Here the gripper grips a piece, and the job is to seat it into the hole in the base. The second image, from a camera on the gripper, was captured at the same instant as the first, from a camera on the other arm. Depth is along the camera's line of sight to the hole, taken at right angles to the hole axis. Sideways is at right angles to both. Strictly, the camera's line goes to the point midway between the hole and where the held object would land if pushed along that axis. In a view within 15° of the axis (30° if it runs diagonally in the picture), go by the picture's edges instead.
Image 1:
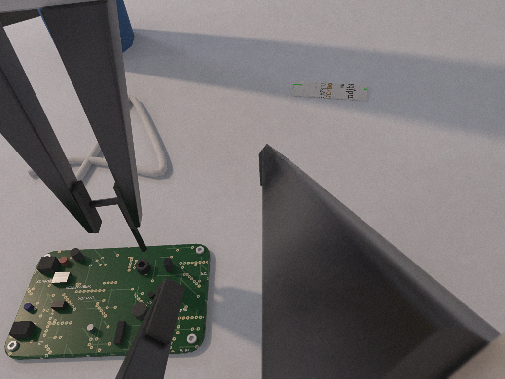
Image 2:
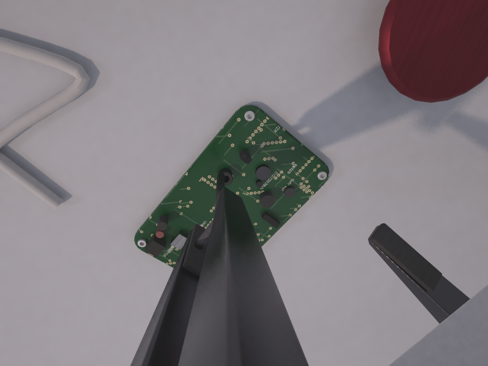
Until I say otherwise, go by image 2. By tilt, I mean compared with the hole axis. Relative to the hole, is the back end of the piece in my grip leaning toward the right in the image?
No
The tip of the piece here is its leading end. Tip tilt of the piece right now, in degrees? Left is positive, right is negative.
-3°
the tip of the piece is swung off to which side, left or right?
right
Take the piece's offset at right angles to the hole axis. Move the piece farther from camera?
Yes
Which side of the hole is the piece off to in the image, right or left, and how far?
Left, 1.9 mm
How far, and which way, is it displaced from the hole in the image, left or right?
1.9 mm left
